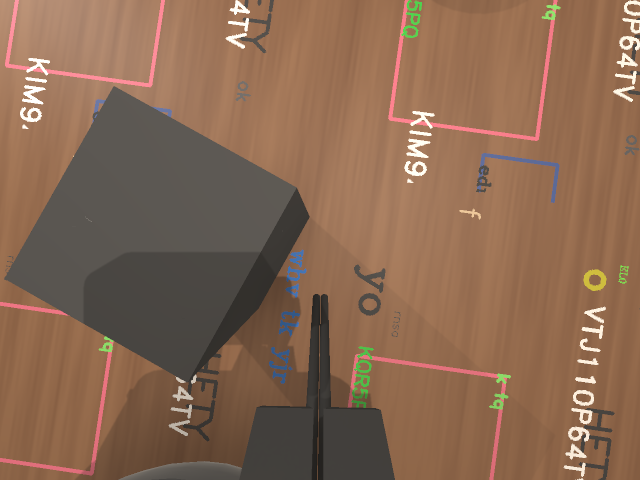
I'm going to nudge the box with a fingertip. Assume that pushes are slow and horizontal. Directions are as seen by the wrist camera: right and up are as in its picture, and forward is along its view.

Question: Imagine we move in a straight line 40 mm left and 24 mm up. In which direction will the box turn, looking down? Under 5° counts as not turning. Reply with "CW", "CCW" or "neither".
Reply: neither

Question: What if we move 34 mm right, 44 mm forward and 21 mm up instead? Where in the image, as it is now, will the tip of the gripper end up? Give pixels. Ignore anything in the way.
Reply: (375, 252)

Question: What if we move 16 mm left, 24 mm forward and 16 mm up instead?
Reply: (290, 264)

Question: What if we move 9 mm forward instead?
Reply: (320, 300)
